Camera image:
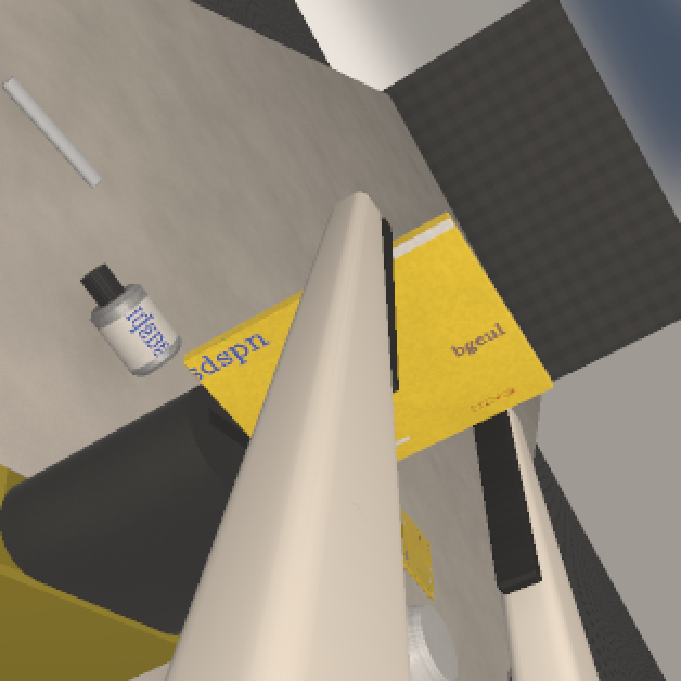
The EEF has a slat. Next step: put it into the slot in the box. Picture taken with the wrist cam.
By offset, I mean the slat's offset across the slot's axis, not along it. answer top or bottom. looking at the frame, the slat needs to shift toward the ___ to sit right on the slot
bottom
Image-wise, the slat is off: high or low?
High
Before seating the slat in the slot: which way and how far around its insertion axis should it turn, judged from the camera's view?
counterclockwise 16.3°
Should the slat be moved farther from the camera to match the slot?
Yes
